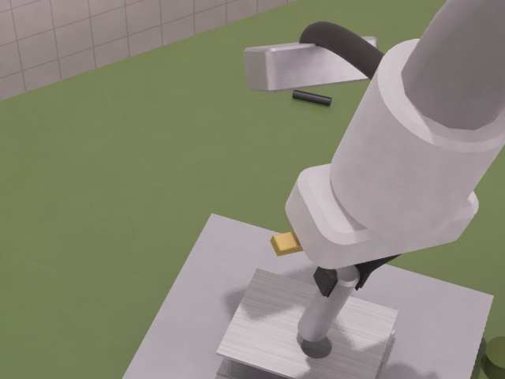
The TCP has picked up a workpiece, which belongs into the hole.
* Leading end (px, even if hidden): (310, 330)
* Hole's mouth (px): (316, 345)
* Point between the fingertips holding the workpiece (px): (336, 282)
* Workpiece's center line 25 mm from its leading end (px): (323, 309)
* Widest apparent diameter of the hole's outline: 30 px
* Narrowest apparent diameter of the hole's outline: 25 px
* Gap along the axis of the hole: 5.0 mm
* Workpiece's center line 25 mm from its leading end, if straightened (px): (313, 304)
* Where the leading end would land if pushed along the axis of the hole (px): (310, 335)
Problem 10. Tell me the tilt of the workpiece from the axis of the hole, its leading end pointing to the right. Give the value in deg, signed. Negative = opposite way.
-14
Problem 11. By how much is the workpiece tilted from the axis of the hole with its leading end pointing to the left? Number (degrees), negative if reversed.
14
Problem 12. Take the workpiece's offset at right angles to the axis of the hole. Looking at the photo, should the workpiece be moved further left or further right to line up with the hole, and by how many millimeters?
Further right, 4.3 mm
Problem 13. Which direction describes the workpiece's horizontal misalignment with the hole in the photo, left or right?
Left
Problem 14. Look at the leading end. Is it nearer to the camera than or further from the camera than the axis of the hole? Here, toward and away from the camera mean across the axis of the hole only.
Further
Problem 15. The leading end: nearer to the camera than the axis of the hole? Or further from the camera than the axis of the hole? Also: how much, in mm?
6.8 mm further
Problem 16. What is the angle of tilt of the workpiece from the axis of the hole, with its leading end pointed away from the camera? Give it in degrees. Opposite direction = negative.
5
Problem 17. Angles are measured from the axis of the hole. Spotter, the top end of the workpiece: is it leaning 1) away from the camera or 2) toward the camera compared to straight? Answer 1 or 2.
2
